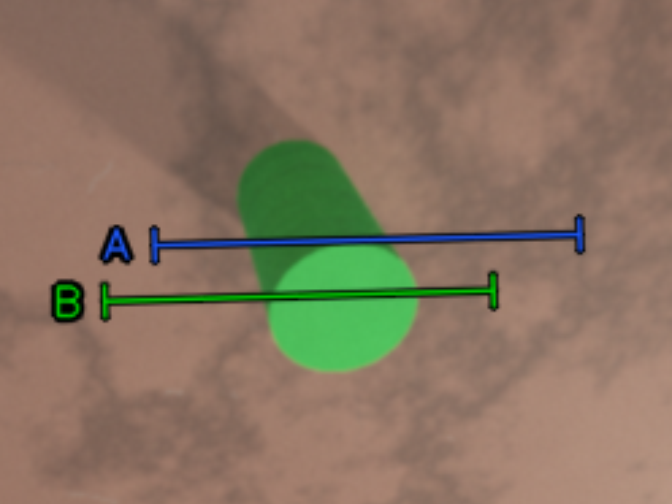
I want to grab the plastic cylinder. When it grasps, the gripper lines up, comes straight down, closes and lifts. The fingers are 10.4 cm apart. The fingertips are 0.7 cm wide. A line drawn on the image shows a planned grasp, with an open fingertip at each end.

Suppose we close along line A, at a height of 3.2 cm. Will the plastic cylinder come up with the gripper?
Yes.
